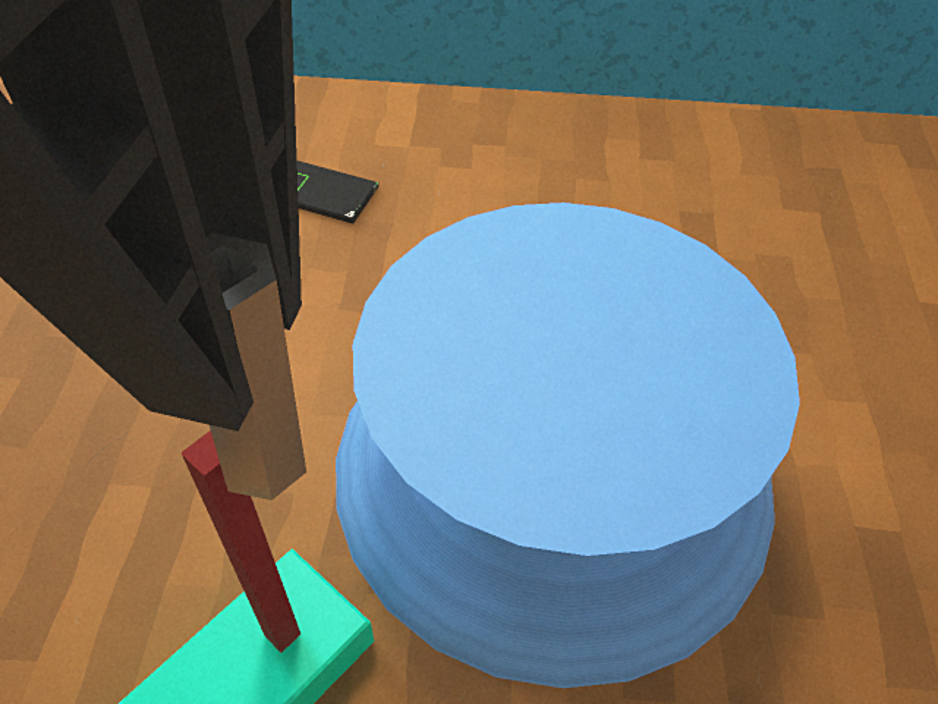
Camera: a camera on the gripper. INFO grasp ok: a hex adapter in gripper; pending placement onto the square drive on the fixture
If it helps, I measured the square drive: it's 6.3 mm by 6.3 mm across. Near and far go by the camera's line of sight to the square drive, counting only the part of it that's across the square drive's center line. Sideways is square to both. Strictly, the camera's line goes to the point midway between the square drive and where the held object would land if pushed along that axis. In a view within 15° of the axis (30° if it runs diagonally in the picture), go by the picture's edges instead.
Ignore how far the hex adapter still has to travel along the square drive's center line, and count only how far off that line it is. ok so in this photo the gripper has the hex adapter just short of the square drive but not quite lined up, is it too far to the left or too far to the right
too far to the right
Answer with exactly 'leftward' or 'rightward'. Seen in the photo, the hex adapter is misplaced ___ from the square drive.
rightward
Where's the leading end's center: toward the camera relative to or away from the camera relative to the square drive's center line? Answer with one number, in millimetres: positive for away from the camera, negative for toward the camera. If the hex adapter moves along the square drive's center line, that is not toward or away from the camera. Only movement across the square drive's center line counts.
-7.0
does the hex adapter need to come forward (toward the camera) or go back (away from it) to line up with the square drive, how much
back, 7.0 mm
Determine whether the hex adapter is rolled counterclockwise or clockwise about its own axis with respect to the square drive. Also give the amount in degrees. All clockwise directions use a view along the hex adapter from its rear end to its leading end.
0°
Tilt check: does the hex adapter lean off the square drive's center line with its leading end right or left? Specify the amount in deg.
Left, 3°
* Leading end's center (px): (264, 464)
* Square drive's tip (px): (207, 452)
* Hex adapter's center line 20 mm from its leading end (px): (246, 386)
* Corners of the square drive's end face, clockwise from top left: (180, 453), (211, 429), (235, 451), (204, 475)
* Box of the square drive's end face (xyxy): [180, 429, 235, 475]
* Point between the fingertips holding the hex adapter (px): (229, 355)
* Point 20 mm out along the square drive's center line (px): (177, 378)
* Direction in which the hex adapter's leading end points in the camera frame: [-0.05, 0.66, 0.75]
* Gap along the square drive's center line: 1.2 mm
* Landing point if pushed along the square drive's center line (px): (265, 468)
